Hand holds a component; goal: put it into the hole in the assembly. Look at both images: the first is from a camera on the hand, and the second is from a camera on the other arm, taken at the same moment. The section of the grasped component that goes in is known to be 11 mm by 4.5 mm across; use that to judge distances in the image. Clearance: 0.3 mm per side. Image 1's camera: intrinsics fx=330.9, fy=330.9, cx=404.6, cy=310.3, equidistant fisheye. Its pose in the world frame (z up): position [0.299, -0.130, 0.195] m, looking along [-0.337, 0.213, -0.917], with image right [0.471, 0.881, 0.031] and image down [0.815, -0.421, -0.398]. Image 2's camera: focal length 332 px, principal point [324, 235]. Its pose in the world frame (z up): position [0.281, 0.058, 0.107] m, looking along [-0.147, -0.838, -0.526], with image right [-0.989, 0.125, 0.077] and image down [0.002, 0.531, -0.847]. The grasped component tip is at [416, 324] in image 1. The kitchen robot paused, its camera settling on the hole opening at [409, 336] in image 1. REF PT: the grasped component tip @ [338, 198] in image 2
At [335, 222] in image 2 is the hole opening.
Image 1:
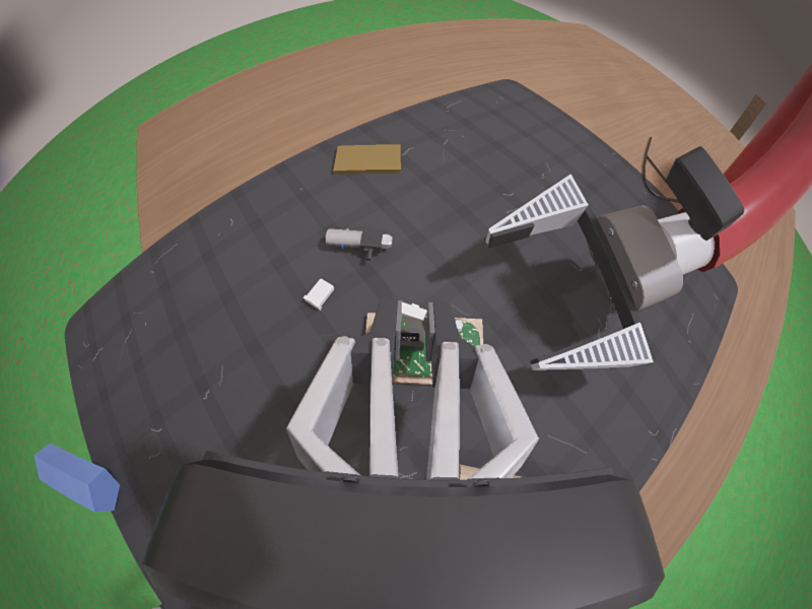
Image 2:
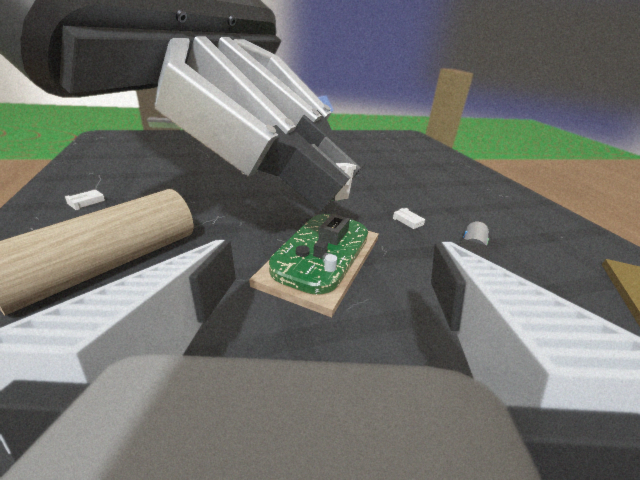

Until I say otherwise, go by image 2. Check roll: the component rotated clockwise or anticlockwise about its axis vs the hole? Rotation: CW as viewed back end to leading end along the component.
Clockwise
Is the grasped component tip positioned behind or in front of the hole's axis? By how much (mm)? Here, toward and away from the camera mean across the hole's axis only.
3 mm in front
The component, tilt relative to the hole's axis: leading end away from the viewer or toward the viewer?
Toward
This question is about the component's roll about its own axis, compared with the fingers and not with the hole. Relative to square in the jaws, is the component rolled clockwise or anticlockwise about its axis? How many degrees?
20 deg clockwise
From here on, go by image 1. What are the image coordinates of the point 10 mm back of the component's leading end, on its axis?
[414, 317]
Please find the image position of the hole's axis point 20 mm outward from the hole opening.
[410, 324]
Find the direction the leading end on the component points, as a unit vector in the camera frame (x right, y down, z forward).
[0.14, 0.41, 0.90]
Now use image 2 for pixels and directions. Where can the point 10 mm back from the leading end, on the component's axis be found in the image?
[341, 179]
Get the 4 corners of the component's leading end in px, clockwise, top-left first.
[327, 198], [341, 196], [348, 198], [334, 201]
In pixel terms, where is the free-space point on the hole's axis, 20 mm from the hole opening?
[338, 188]
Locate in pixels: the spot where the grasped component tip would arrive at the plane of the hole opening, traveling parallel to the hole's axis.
[335, 225]
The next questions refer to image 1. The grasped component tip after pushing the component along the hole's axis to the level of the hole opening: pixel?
[414, 334]
